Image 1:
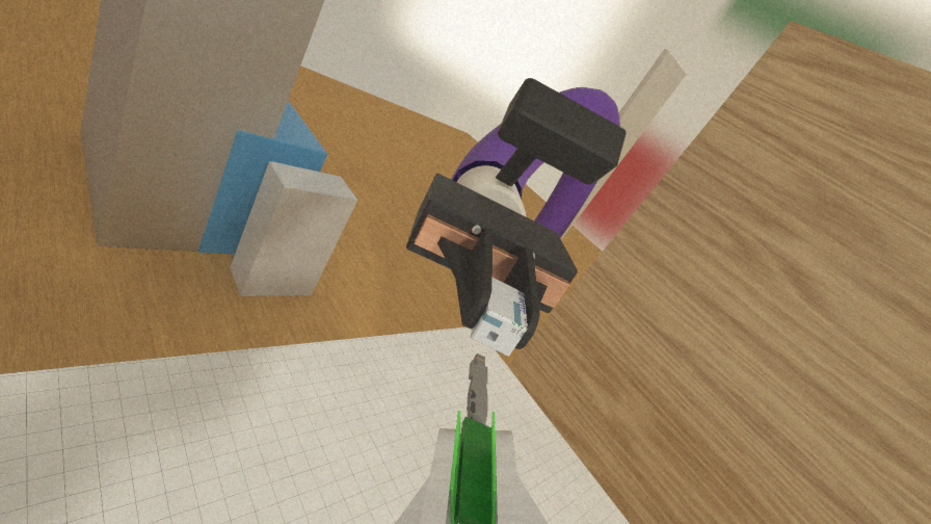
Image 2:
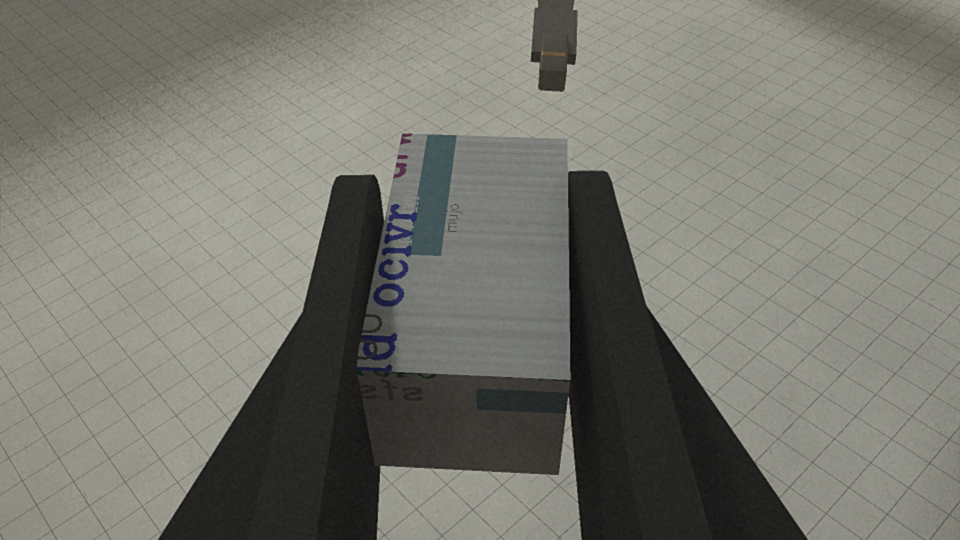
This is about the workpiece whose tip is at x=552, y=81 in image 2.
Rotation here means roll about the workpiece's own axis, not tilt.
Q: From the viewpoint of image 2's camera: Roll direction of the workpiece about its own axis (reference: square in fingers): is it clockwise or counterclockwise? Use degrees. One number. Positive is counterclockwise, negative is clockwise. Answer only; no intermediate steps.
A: 25.7

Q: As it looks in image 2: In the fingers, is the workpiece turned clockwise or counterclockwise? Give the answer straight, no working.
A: counterclockwise
